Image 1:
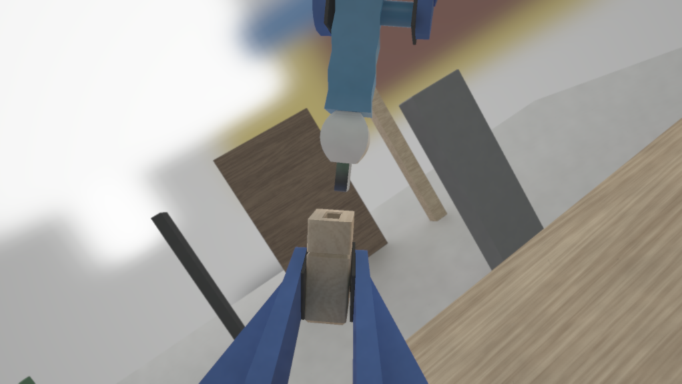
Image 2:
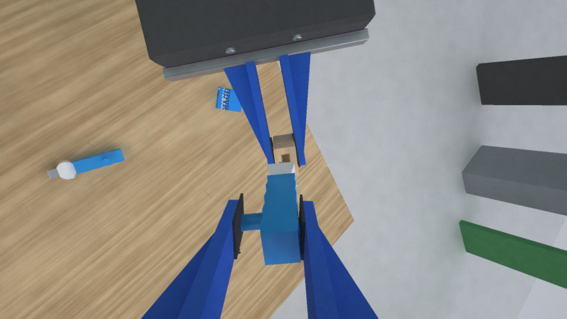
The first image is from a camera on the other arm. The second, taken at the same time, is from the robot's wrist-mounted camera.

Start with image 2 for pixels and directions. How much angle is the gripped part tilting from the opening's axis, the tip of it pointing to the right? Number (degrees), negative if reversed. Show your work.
Tip at (282, 169)
50 mm back along its center line: (281, 222)
If it were straight, that would be at (287, 219)
The difference has a component of 6.6 px to the left
At about 2.87 px/mm, that's 6.6 / 2.87 = 2.3 mm
Its rear end leans asin(2.3 / 50) = 3° that way, so its tip points to the right
Answer: 3

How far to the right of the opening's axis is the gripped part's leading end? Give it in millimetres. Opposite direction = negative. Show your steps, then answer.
Tip at (282, 169), opening at (286, 162)
Gap along the axis ≈ 7.0 mm
Pushed straight in, it lands at (282, 164)
Its miss has a component of 4.0 px to the left
Scale that way ≈ 1.91 px/mm
Offset = 4.0 / 1.91 = 2.1 mm
Answer: -2.1

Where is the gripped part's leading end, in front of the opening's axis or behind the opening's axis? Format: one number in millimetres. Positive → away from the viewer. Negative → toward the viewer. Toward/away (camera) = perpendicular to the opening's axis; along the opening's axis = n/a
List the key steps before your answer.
Image 2: tip at (282, 169), opening at (286, 162)
Image 1: tip at (341, 190), opening at (332, 214)
Let g be the gap along the axis, d the offset away from image 2's camera, and s the offset to the right in image 2
s ≈ -2.1 mm
In image 2 it looks 3.0 mm out along the axis: 0.33 g + 0.94 d + 0.02 s = 3.0
In image 1 it looks 7.0 mm out along the axis: 0.98 g + 0.19 d + 0.02 s = 7.0
Solving: g = 7.0 mm, d = 0.8 mm
Answer: 0.8

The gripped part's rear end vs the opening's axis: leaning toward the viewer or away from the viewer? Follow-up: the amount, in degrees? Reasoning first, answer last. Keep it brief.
If it were straight, the gripped part would be seen about 20° from end-on
It's seen about 22° from end-on
Its rear end leans 22 - 20 = 2° away from the viewer, so its tip points toward the viewer
Answer: away, 2°
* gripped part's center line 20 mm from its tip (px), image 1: (349, 117)
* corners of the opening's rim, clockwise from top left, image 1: (327, 211), (341, 212), (338, 218), (323, 217)
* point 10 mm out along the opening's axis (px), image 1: (334, 179)
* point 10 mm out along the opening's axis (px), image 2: (287, 169)
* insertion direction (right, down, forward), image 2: [-0.04, -0.33, 0.94]
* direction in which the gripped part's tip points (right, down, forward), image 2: [0.00, -0.36, 0.93]
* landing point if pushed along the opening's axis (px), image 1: (340, 215)

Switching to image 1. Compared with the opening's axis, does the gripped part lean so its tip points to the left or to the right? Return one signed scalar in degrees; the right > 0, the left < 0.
-3

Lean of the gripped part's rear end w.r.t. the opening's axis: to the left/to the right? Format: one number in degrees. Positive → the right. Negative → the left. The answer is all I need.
3
